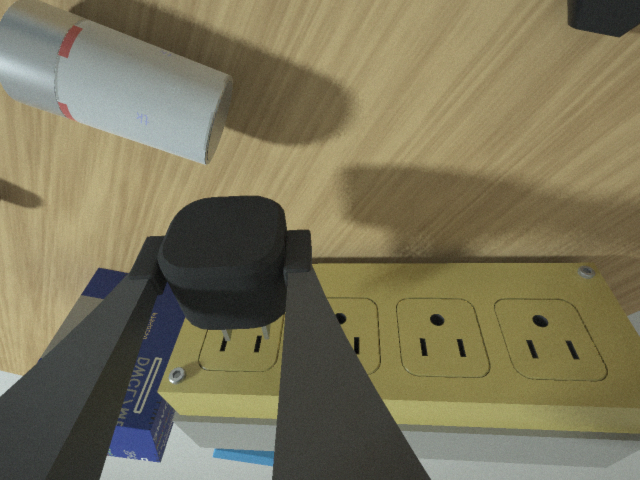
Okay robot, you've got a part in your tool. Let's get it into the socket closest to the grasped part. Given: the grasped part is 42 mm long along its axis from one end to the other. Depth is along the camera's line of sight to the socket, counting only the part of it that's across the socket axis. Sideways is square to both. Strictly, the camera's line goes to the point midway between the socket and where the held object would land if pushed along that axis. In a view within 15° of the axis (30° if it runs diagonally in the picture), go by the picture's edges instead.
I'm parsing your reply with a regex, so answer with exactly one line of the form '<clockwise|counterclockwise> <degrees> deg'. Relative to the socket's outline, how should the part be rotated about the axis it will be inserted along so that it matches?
clockwise 5.0 deg
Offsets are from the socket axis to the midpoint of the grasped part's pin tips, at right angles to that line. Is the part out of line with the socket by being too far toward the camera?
Yes
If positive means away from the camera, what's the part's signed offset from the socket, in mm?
-5.8 mm
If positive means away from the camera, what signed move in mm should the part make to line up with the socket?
+5.8 mm
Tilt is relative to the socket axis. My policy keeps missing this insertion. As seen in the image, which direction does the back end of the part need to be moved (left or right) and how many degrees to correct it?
Left, 2.7 degrees
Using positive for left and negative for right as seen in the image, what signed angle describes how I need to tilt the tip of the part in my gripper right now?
-2.7°
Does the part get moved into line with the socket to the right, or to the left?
left
